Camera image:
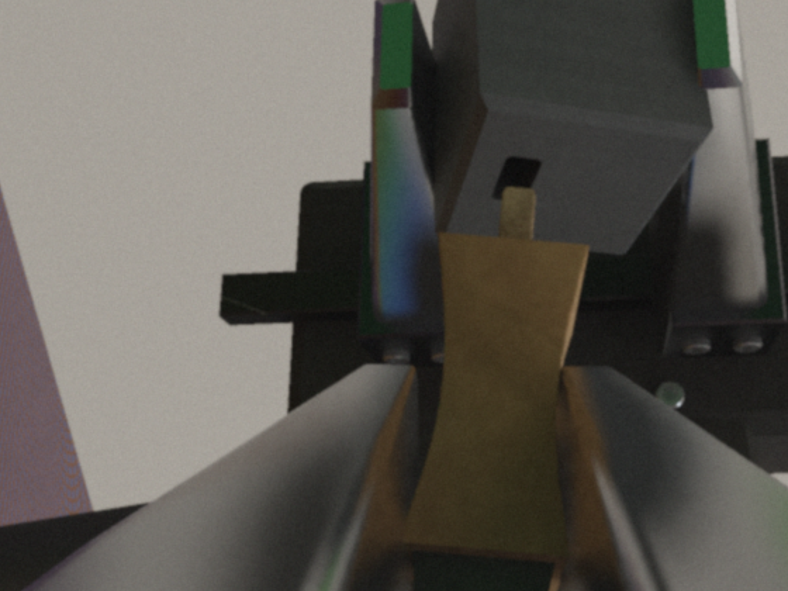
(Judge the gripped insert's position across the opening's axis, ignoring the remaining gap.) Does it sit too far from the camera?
No.

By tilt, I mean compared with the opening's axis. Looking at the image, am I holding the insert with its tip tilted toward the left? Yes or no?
No

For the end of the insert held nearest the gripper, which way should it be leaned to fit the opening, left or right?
right

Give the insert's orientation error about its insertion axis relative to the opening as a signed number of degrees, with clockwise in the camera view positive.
-14°

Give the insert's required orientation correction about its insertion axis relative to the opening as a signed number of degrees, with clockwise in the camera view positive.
14°
